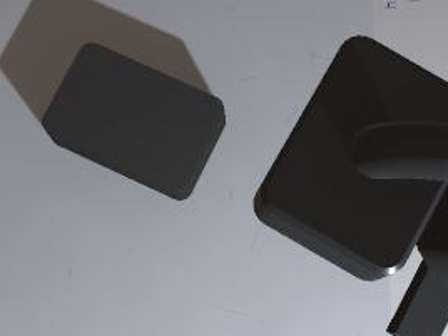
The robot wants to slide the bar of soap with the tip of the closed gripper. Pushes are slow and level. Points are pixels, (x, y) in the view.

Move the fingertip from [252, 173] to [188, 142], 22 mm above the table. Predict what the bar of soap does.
It slides along with almost no turn.
